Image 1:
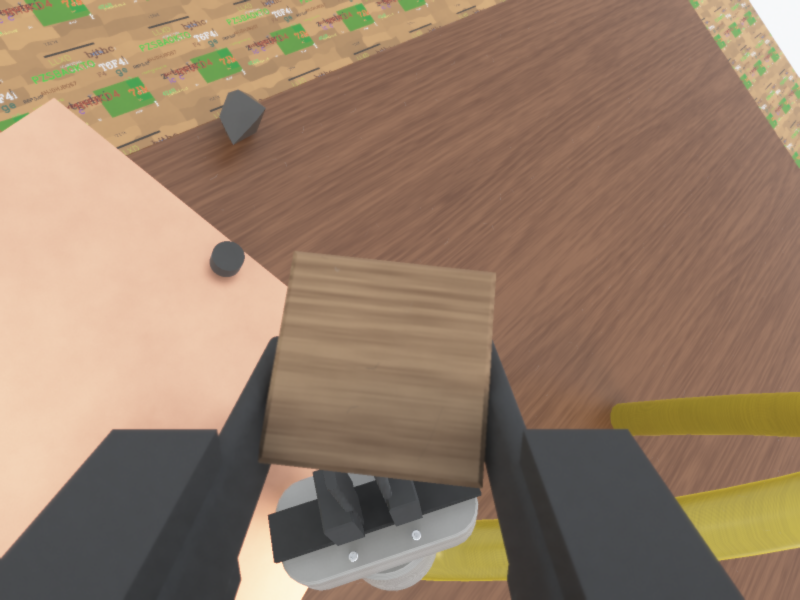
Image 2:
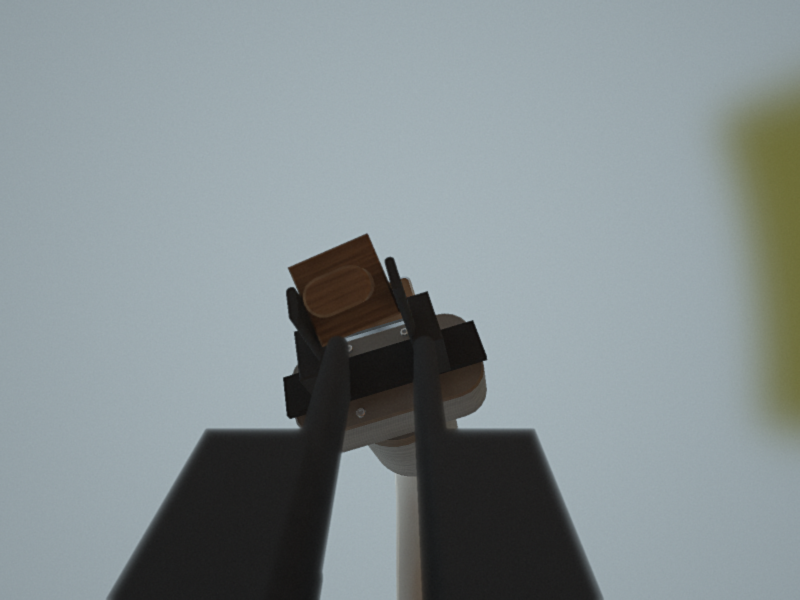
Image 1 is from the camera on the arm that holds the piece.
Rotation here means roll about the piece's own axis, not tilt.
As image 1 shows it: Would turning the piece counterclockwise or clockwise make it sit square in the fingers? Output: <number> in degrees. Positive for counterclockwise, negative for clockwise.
6
